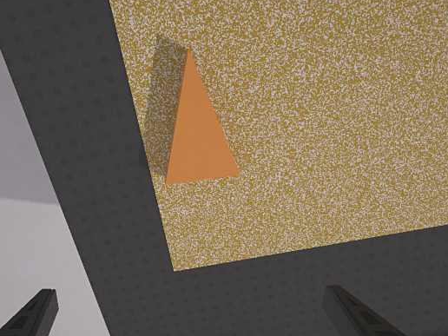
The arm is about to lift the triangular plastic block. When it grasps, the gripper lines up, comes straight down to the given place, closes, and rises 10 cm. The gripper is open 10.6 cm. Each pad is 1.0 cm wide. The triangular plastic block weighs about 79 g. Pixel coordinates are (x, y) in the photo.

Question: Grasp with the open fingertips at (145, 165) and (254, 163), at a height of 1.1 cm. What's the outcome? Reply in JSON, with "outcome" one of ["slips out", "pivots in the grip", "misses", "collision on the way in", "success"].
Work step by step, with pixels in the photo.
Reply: Way in: clear.
The fingers overlap it by 0.9 cm from their tips.
Width at the pads: 6.7 cm
Once gripped, the pads press on it about 15° from head-on.
Weight: about 79 g
Center of mass: (197, 137), 2.8 cm horizontally from the middle of where it's gripped
The pads can hold that.
Answer: {"outcome": "success"}
